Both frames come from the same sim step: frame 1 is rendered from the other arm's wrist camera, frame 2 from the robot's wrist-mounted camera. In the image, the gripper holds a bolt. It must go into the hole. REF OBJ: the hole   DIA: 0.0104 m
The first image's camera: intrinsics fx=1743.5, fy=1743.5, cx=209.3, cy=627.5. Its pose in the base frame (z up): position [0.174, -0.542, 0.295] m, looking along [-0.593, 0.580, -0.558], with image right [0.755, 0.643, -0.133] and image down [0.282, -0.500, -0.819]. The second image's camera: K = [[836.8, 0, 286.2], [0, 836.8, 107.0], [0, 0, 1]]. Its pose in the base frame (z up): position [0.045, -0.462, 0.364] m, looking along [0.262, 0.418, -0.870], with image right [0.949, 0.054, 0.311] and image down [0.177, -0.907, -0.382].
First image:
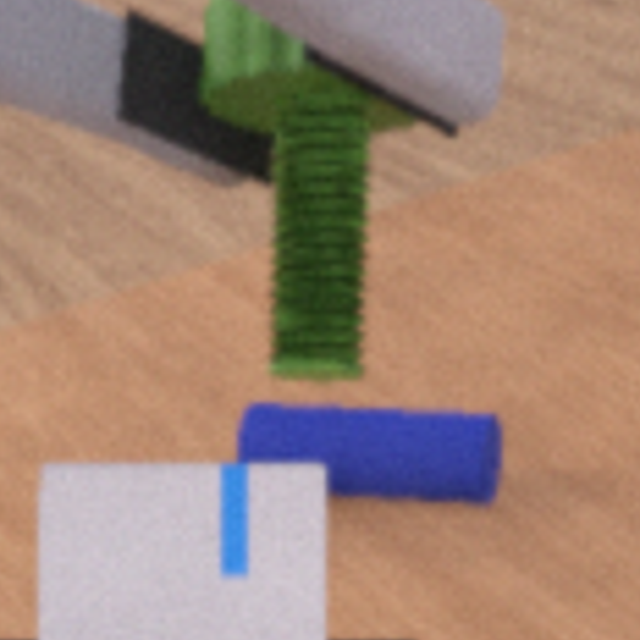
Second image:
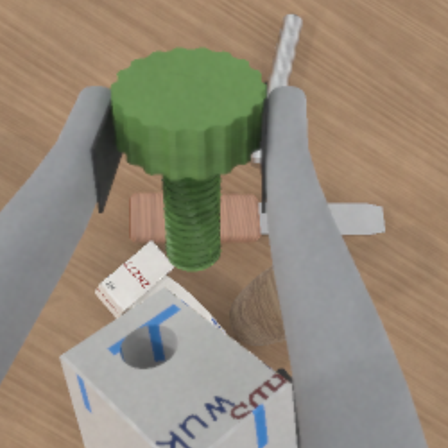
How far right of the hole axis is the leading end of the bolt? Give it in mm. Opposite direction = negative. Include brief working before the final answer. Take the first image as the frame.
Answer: Leading end at (315, 376), hole at (189, 512)
Gap along the axis ≈ 13.6 mm
Pushed straight in, it lands at (316, 512)
Its miss has a component of 127.3 px right
Scale that way ≈ 10.24 px/mm
Offset = 127.3 / 10.24 = 12.4 mm
Answer: 12.4
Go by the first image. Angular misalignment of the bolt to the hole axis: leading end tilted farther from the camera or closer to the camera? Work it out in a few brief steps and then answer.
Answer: Leading end at (315, 376)
20 mm back along its center line: (321, 172)
If it were straight, that would be at (314, 179)
The difference has a component of 8.4 px closer to the camera
At about 3.68 px/mm, that's 8.4 / 3.68 = 2.3 mm
Its tail end leans asin(2.3 / 20) = 7° that way, so its leading end points farther from the camera
Answer: Farther
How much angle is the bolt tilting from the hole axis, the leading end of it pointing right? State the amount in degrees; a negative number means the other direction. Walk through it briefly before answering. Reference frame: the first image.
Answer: Leading end at (315, 376)
20 mm back along its center line: (321, 172)
If it were straight, that would be at (314, 179)
The difference has a component of 6.5 px right
At about 10.1 px/mm, that's 6.5 / 10.1 = 0.6 mm
Its tail end leans asin(0.6 / 20) = 2° that way, so its leading end points left
Answer: -2
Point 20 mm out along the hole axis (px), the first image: (189, 312)
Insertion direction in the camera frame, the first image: [0.00, 0.99, -0.11]
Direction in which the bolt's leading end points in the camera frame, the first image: [-0.03, 1.00, 0.01]
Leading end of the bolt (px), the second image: (193, 253)
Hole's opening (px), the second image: (149, 346)
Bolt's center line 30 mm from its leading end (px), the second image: (189, 116)
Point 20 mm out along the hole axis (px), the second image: (131, 261)
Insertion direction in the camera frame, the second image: [0.06, 0.86, 0.51]
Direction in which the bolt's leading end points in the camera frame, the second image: [-0.04, 0.82, 0.57]
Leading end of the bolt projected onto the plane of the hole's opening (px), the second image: (202, 308)
